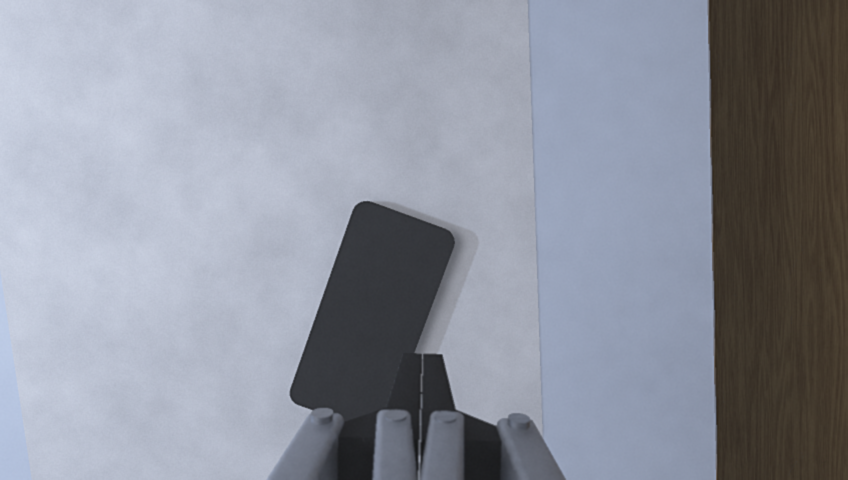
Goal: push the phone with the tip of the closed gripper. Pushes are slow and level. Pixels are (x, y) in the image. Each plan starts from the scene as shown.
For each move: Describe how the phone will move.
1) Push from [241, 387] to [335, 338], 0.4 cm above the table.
It slides, and turns counterclockwise by about 15° (seen from above).
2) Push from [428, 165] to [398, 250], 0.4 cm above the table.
It slides along with almost no turn.
